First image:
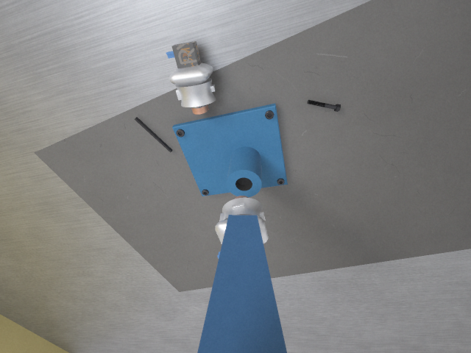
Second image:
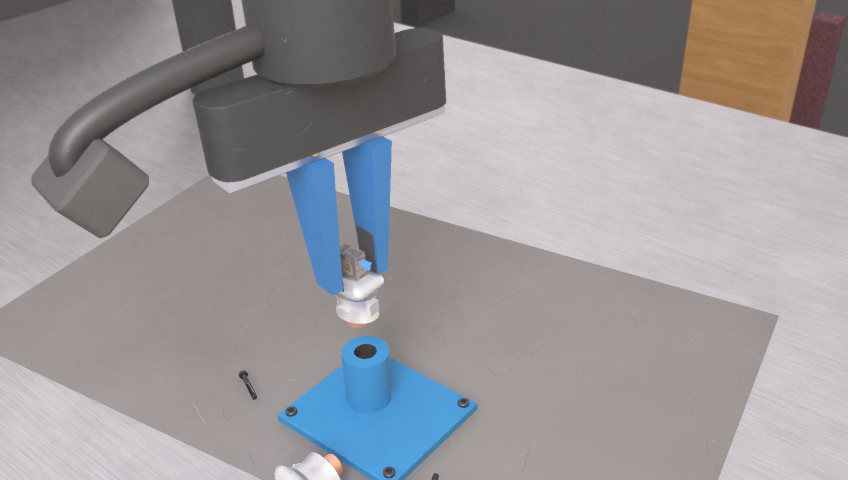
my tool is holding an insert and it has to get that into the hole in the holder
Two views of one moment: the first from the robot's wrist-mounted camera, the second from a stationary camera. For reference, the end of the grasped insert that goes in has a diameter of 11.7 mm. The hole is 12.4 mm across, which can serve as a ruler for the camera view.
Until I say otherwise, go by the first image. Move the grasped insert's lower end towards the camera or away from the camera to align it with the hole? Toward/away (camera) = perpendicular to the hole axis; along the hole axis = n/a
away
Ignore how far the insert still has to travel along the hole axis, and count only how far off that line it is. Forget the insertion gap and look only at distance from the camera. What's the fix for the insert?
Move it away from the camera.
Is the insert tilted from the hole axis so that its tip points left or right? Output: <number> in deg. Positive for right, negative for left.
-3
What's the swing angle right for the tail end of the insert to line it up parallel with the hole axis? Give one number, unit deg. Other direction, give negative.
-3
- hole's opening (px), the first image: (243, 184)
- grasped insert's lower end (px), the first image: (242, 201)
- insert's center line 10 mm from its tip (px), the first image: (242, 212)
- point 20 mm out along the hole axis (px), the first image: (242, 203)
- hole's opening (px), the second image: (365, 351)
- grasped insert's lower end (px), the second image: (358, 321)
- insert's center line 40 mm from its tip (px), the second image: (350, 257)
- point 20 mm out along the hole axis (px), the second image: (363, 322)
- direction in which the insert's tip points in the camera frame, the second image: [0.06, 0.85, 0.52]
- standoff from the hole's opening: 21.5 mm
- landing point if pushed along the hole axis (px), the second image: (361, 353)
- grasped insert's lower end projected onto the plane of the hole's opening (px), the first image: (243, 181)
